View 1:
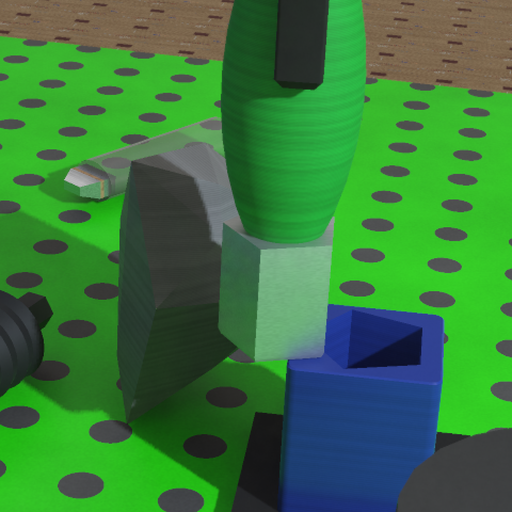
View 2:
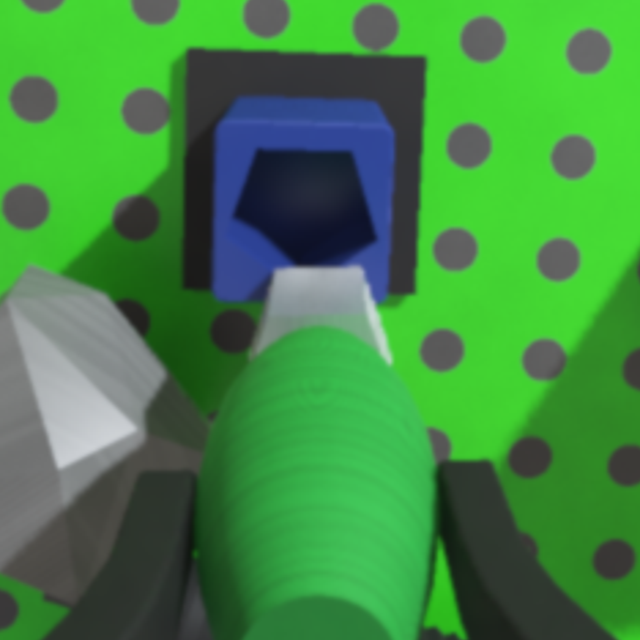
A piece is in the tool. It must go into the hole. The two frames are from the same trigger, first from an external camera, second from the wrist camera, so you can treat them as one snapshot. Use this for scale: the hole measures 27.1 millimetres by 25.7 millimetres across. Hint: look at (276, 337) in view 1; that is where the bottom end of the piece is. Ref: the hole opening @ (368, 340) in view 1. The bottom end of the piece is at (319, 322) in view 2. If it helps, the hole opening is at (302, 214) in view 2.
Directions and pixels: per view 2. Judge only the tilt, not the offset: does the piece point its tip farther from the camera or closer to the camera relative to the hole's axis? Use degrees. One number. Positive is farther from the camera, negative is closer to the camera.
0
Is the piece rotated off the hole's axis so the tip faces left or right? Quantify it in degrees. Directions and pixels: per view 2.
right, 1°
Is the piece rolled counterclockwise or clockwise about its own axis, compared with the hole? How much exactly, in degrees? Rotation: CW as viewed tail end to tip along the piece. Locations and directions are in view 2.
counterclockwise, 3°
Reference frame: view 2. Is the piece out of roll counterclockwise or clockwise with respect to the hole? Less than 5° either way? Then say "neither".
neither
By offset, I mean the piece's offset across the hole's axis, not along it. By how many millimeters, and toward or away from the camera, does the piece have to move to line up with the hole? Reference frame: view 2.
19.6 mm toward the camera.
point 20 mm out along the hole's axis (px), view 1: (375, 257)
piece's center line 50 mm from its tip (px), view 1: (291, 118)
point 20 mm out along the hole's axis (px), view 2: (301, 243)
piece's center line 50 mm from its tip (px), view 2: (318, 455)
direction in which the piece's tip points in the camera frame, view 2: [-0.05, -0.13, 0.99]
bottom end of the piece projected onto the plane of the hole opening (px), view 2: (319, 321)
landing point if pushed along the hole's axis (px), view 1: (276, 338)
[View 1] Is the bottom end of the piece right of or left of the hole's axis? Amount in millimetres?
left, 19.7 mm
